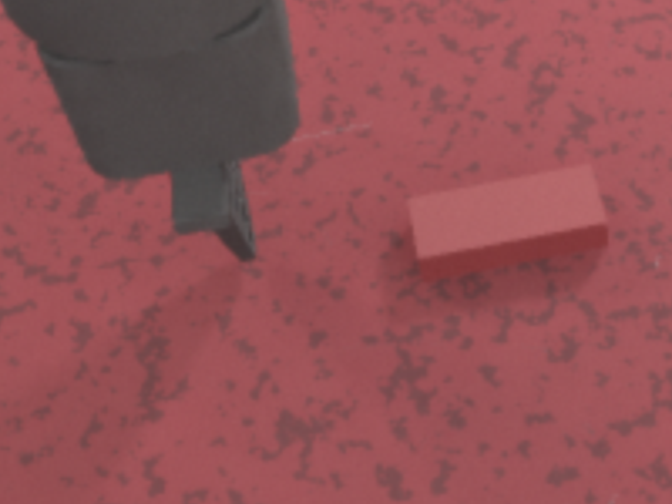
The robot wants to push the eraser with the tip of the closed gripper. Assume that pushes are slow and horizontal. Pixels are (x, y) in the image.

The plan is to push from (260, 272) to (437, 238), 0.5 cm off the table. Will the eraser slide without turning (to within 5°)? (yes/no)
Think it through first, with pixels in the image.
In the image, it goes mostly right.
The center of mass is at (507, 222).
The push's line passes through the center of mass.
Pushing right, through the center of mass, slides it with almost no turn.
Answer: yes
